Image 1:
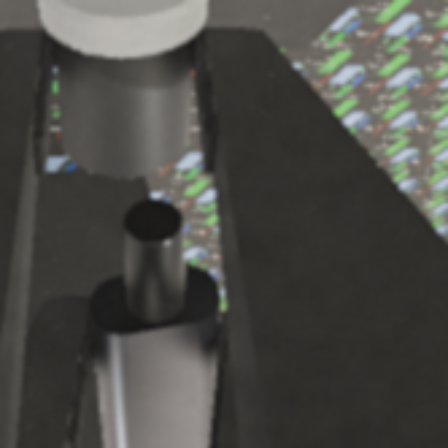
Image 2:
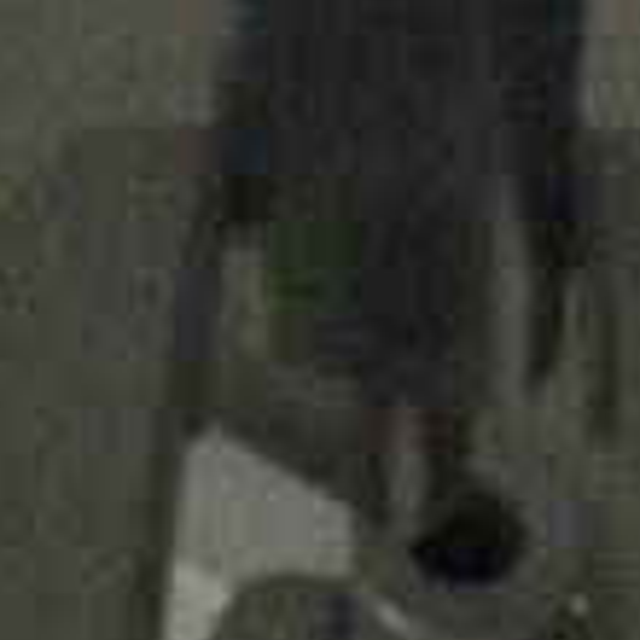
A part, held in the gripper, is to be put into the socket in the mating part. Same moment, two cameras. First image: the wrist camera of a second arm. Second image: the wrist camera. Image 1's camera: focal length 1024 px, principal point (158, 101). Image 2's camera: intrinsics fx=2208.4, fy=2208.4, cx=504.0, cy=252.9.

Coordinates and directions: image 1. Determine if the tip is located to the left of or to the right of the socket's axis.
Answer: Right

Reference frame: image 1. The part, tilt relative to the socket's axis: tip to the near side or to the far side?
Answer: Near side

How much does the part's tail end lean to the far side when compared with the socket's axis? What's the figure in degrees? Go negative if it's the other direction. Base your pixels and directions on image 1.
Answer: 7

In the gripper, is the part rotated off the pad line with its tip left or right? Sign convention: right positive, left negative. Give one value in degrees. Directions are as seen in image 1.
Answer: -1

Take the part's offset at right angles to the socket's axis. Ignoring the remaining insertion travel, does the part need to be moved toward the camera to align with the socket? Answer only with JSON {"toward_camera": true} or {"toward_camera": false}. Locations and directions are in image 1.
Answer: {"toward_camera": false}

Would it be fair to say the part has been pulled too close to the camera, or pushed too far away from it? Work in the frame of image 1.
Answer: pulled

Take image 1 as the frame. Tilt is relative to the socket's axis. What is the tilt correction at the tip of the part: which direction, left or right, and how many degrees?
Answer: Right, 2°

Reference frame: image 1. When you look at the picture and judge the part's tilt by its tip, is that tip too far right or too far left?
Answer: The tip is too far left.
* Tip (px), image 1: (153, 220)
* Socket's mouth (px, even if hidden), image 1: (124, 137)
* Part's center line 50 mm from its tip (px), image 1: (158, 413)
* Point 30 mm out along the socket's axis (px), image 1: (126, 296)
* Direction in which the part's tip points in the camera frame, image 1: [-0.01, -0.73, -0.68]
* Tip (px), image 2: (406, 485)
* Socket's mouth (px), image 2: (466, 531)
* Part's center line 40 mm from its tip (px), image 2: (395, 50)
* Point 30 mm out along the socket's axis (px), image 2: (476, 308)
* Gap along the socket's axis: 12 mm
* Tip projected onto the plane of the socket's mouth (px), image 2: (406, 563)
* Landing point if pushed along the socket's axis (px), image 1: (154, 152)

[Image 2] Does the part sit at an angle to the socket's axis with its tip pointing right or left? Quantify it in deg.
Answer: Right, 1°

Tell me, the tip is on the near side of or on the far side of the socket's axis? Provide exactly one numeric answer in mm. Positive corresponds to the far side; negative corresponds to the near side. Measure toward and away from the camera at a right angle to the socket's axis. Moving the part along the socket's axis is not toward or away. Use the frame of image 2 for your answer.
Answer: -3

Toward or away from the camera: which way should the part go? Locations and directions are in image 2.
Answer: Away from the camera
